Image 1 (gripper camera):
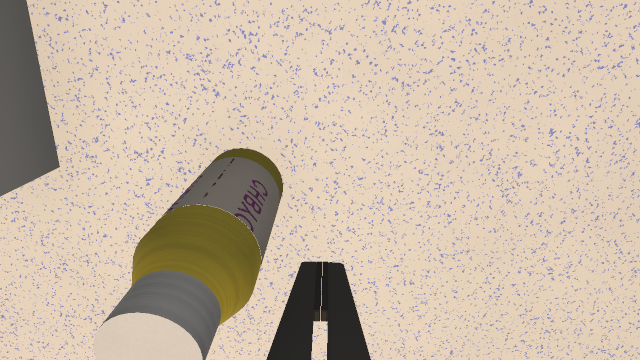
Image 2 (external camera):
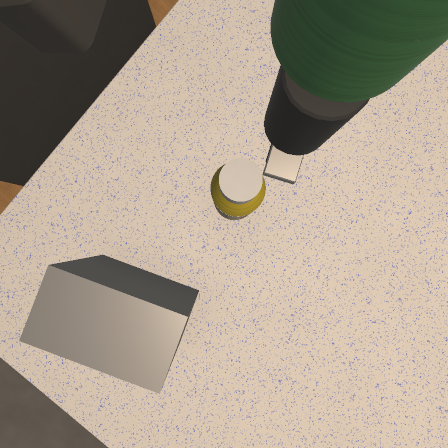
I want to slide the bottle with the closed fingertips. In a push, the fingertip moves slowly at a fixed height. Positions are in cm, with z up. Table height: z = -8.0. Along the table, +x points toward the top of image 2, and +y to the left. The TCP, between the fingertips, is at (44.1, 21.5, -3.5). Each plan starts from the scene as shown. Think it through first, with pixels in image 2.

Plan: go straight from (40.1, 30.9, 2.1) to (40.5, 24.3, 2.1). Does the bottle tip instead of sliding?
Center of mass: (236, 193)
Path: (147, 189) to (244, 183)
The push is 10.1 cm up, and the edge of the base is 2.1 cm past the center of mass.
Tipping takes table friction over about 0.2, and most tables have more.
Answer: Yes.

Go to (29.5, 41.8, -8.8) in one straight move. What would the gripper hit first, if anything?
Path of the gripper's tip: (271, 153) to (71, 304)
Height above the table: 4.5 cm to -0.8 cm
After 1.3 cm, a finger hits the bottle at (256, 167).
Answer: The bottle
